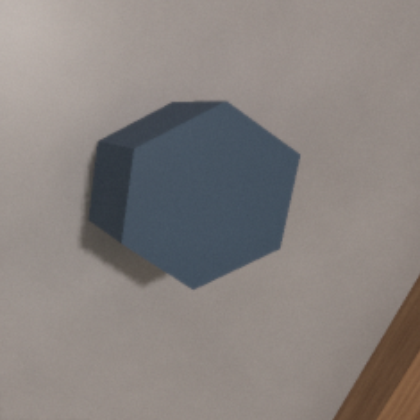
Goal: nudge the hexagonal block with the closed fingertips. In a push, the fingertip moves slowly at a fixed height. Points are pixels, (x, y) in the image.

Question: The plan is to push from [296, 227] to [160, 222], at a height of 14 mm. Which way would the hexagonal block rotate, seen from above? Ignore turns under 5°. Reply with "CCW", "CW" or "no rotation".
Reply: CW

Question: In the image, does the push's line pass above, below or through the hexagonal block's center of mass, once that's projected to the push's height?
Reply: Below it

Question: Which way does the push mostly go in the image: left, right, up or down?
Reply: left
